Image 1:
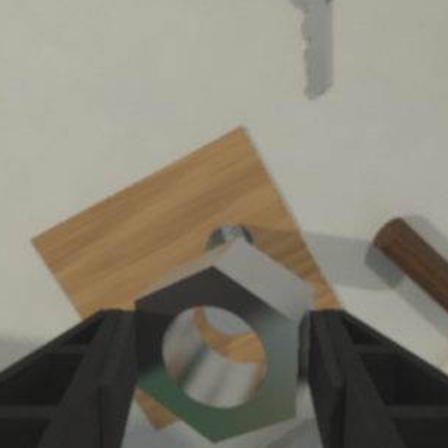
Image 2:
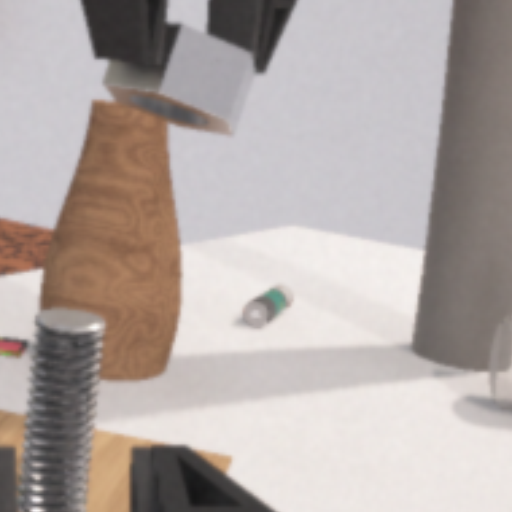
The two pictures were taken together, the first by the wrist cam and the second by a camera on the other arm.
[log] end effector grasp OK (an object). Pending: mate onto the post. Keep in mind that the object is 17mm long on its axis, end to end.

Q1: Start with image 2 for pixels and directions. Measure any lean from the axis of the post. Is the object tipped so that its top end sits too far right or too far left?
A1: right
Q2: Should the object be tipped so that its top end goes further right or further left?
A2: left
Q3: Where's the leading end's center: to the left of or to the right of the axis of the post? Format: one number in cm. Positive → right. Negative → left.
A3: 2.0
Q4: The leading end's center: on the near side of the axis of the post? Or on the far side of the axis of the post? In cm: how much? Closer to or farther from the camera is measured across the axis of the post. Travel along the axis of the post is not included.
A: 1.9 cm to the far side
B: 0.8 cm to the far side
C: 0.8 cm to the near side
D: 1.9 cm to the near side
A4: D
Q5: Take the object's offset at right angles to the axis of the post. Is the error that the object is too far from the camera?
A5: No
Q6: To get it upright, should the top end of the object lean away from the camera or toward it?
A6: toward
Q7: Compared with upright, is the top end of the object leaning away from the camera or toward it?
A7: away
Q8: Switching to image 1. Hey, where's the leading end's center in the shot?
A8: (239, 318)
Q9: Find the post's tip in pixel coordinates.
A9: (232, 308)
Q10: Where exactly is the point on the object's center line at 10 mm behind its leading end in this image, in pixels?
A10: (224, 340)
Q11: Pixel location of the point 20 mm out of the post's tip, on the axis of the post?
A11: (234, 340)
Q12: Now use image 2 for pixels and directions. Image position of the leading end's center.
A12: (169, 110)
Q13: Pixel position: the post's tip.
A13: (70, 317)
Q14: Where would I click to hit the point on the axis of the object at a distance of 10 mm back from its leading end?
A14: (182, 72)
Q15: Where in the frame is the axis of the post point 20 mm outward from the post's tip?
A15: (77, 245)
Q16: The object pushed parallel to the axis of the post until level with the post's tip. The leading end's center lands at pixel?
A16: (143, 344)
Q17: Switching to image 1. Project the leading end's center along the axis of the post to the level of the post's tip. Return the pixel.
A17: (234, 226)
